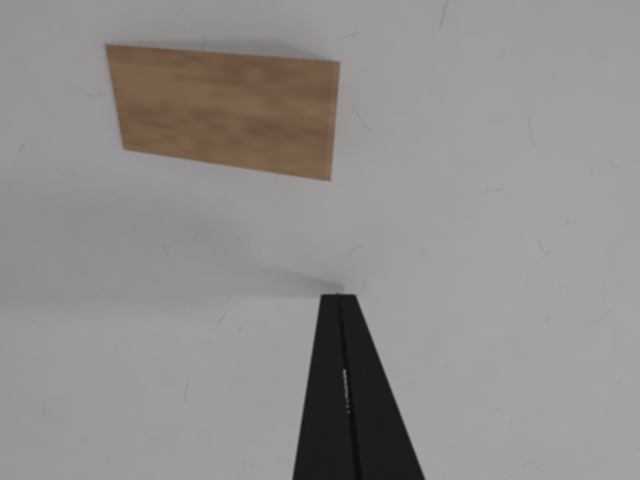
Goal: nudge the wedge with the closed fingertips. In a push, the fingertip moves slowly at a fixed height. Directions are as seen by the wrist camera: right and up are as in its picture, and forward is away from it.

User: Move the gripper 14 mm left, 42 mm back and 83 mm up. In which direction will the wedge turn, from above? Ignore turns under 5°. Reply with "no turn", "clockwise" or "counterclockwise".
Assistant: counterclockwise
